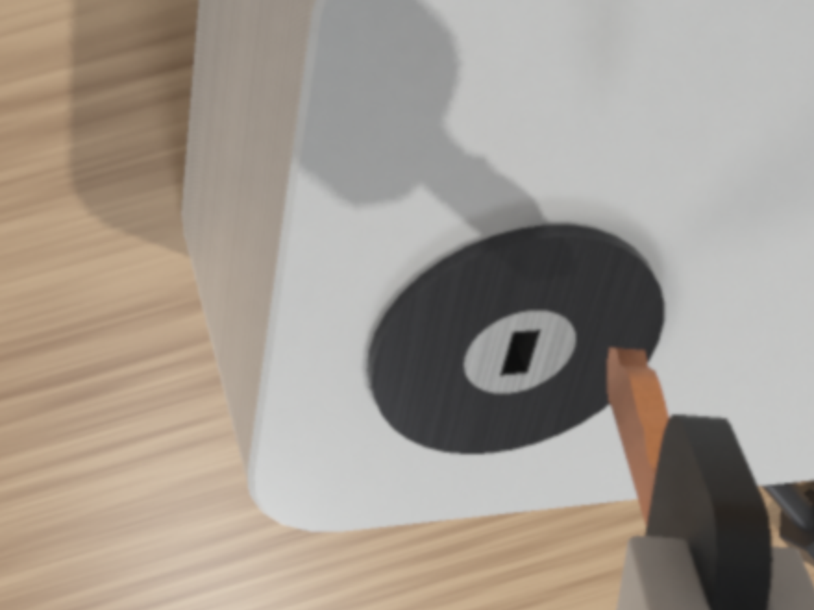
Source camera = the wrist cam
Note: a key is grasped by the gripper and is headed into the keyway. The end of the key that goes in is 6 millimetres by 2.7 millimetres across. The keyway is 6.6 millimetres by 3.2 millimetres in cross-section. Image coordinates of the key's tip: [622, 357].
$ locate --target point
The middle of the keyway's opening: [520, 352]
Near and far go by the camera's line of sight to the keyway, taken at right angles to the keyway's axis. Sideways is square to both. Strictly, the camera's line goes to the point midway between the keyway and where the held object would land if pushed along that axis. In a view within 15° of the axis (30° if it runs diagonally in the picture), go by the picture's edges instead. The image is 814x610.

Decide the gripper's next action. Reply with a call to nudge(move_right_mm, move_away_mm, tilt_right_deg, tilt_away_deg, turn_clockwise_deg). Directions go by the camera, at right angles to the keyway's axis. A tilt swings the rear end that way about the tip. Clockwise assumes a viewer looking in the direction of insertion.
nudge(-8.9, 5.2, 5, 26, 1)
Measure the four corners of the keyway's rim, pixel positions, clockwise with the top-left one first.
[511, 331], [541, 328], [527, 373], [499, 375]
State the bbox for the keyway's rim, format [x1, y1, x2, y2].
[499, 328, 541, 375]
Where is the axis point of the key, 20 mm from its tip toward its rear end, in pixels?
[655, 459]
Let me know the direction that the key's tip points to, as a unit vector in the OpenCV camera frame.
[0.04, -0.38, 0.92]
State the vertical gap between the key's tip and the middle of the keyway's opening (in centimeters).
1.02
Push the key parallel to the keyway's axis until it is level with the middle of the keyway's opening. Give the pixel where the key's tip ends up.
[585, 285]
